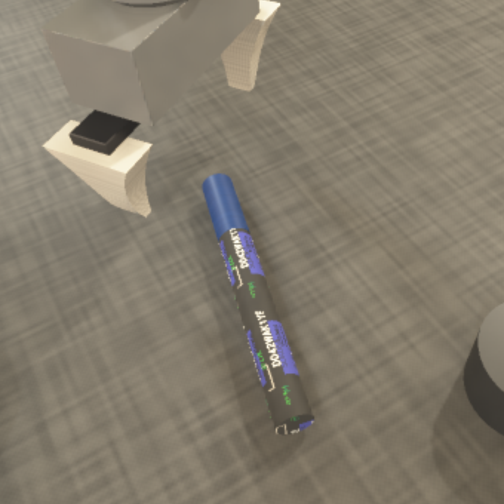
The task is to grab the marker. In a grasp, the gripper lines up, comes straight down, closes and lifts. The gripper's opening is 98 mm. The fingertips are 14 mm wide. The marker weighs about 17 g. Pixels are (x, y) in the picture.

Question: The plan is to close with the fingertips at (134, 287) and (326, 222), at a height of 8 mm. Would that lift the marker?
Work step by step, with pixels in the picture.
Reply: Way in: clear.
The fingers overlap it by 8 mm from their tips.
Width at the pads: 16 mm
Once gripped, the pads press on it about 5° from head-on.
Weight: about 17 g
Center of mass: (249, 285), 21 mm horizontally from the middle of where it's gripped
The pads can hold that.
Answer: Yes.
